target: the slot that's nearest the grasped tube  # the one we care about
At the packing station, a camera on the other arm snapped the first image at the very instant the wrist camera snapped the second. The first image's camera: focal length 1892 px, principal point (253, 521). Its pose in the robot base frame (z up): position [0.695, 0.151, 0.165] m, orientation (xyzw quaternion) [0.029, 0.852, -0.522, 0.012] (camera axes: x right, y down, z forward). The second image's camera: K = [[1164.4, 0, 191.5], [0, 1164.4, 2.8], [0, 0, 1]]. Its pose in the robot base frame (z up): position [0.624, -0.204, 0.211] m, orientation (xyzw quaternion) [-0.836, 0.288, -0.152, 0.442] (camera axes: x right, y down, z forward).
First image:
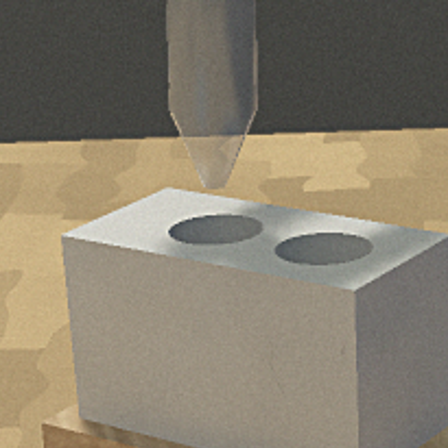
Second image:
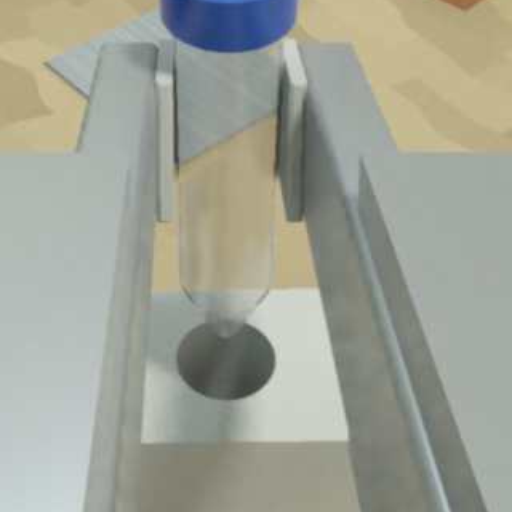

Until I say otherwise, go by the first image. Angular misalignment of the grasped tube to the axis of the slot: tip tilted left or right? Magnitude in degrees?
3 degrees left

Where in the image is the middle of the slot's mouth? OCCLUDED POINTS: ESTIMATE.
(216, 229)

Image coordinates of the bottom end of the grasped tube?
(214, 186)

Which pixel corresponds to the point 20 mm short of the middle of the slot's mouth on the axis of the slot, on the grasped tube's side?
(207, 97)

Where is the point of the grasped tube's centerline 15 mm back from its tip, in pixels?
(212, 84)

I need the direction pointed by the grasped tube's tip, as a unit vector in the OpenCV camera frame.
[0.01, 0.91, 0.42]

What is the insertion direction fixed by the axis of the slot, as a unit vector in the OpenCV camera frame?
[0.05, 0.89, 0.45]

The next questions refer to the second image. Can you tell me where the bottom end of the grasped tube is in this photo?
(226, 327)

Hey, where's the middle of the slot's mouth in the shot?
(225, 358)

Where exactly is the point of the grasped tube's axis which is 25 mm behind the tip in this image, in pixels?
(227, 204)

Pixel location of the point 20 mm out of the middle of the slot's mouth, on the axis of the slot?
(228, 260)

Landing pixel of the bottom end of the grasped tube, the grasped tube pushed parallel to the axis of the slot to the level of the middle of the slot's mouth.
(225, 359)

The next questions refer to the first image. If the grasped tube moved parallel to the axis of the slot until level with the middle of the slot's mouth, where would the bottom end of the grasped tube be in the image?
(217, 229)

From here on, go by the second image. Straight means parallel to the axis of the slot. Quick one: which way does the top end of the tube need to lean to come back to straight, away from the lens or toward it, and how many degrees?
Away from the lens, 3°
